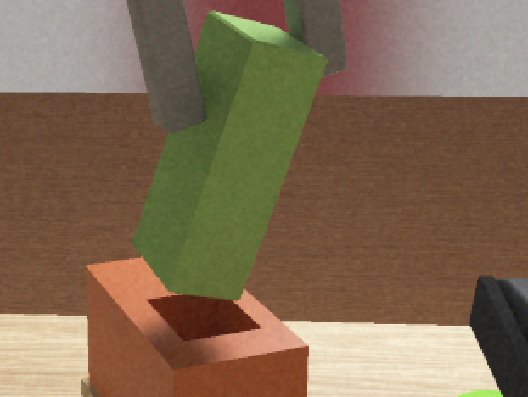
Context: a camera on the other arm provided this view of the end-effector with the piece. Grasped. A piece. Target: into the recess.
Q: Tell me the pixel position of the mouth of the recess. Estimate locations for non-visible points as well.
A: x=202, y=313
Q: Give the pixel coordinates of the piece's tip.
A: x=183, y=273
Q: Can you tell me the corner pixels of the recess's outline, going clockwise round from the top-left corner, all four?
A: x=145, y=299, x=219, y=288, x=262, y=328, x=183, y=341
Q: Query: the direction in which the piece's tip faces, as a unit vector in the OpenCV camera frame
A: [-0.30, 0.90, 0.31]
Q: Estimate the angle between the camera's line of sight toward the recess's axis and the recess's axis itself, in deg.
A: 66
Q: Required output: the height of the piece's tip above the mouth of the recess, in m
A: 0.0139
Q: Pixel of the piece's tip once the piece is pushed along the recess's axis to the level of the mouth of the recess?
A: x=184, y=320
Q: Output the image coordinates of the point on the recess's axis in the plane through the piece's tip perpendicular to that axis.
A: x=202, y=267
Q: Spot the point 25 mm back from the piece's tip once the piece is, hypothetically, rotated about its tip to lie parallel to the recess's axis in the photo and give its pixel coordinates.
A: x=183, y=186
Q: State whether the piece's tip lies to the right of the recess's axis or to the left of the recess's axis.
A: left
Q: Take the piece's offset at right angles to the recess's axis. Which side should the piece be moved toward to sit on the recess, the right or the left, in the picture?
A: right
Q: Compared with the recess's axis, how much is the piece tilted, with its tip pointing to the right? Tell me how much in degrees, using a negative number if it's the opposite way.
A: -18
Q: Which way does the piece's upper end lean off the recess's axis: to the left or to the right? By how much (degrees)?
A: 18° right
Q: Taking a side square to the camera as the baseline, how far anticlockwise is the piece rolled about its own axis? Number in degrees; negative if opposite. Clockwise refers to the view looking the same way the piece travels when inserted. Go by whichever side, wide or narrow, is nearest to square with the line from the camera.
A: +30
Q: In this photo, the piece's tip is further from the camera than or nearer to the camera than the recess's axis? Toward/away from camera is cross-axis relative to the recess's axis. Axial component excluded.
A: nearer
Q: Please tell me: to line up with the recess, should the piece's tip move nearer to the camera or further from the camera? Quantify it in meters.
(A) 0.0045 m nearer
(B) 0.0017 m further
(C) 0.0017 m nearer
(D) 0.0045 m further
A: D
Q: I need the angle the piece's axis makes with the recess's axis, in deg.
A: 18
